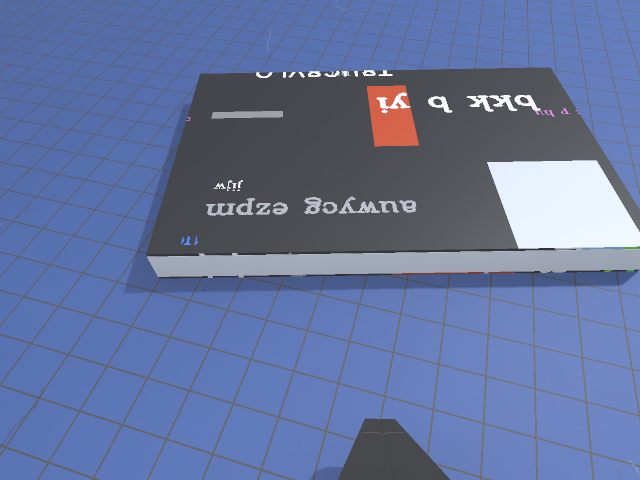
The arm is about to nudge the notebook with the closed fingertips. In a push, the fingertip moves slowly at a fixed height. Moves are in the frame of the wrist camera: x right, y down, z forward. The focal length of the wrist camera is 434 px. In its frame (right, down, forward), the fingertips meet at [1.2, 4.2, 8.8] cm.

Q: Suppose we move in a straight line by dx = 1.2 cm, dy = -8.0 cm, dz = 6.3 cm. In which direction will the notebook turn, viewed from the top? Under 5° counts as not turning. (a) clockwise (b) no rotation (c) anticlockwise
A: b

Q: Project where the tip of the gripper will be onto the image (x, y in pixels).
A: [387, 129]

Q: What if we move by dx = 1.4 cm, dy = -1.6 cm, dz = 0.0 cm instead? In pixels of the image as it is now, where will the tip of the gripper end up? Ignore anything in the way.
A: [444, 365]
